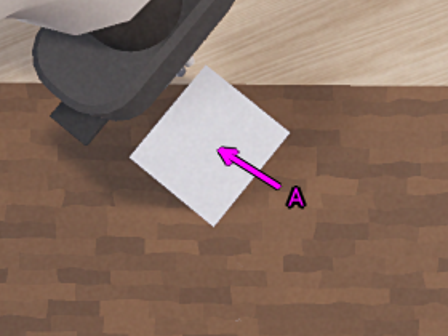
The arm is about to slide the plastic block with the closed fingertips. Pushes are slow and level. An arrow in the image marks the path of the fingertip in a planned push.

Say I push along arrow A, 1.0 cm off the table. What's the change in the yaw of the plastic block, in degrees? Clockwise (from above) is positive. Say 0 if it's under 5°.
0
